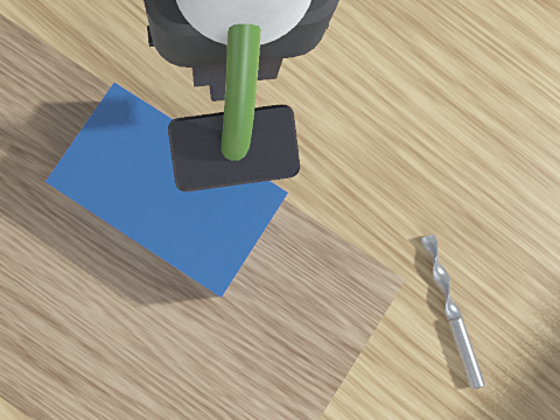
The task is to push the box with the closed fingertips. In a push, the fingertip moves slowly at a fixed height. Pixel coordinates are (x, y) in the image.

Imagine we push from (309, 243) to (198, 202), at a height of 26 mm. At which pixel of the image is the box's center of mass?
(168, 192)

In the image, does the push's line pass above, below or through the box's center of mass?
Through it

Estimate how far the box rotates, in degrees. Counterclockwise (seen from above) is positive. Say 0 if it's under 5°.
0
